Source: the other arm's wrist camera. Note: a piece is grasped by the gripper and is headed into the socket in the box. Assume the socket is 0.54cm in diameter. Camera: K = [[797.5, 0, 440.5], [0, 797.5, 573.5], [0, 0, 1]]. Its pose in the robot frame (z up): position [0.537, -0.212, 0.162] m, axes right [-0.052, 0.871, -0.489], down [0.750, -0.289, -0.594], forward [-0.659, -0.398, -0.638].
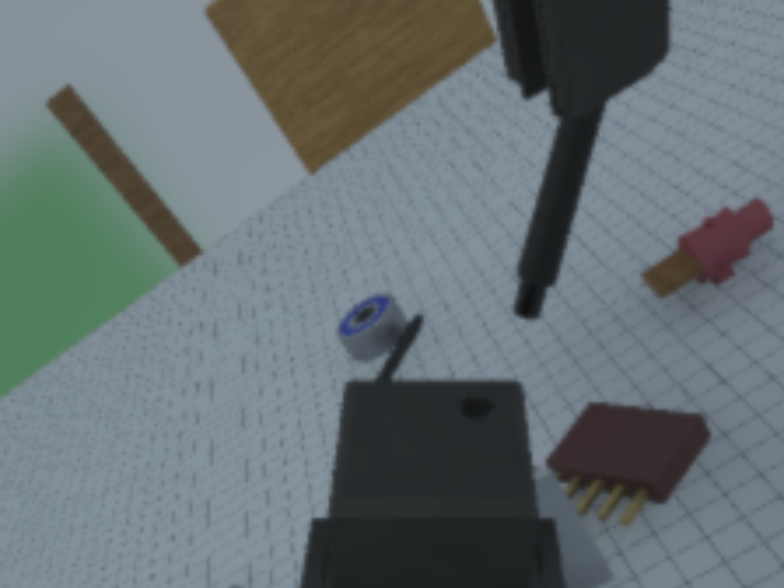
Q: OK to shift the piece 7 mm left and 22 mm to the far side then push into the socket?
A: Not yet. That move goes the wrong way. Swing the piece's back end 10° left and 8° to the near side, pivoting on its tip. Shift the piece 7 mm left and 22 mm to the near side. Then guide it straight in.

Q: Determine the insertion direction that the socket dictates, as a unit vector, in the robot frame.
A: [0.01, -0.50, -0.87]

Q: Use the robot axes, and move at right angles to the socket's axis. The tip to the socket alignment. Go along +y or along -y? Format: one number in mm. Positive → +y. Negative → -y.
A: -6

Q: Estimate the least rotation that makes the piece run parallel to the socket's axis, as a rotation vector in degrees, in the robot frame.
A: [11, 6, -3]

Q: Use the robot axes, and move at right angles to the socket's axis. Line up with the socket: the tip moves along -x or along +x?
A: +x
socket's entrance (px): (475, 406)
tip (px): (525, 314)
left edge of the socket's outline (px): (457, 405)
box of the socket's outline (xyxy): [457, 395, 493, 417]
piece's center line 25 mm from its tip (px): (571, 151)
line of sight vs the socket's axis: 54°
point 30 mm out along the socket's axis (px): (485, 204)
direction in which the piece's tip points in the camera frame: [-0.20, 0.74, 0.65]
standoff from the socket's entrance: 3 mm
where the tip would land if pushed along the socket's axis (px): (524, 331)
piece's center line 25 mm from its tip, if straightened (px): (541, 153)
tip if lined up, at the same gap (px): (476, 389)
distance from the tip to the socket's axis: 23 mm
